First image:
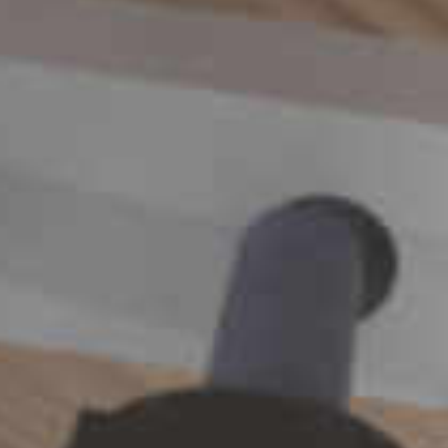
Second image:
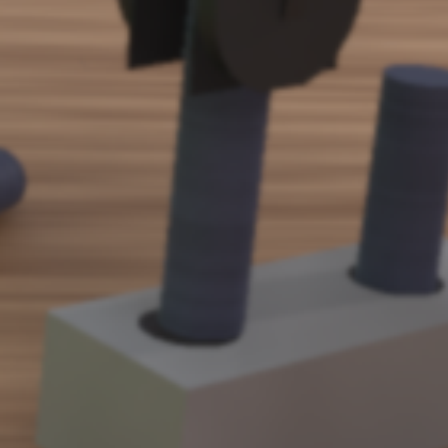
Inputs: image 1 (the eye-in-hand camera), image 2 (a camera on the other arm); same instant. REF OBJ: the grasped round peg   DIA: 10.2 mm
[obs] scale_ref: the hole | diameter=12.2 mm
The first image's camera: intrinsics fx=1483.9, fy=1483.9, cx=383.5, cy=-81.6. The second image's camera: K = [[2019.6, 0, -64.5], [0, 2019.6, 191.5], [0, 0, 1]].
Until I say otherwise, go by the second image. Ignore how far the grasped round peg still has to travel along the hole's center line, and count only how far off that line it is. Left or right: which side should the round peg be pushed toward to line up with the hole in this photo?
left

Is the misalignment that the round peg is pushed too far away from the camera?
Yes

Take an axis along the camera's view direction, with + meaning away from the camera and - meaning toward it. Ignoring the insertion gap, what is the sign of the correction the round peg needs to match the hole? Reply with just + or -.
-
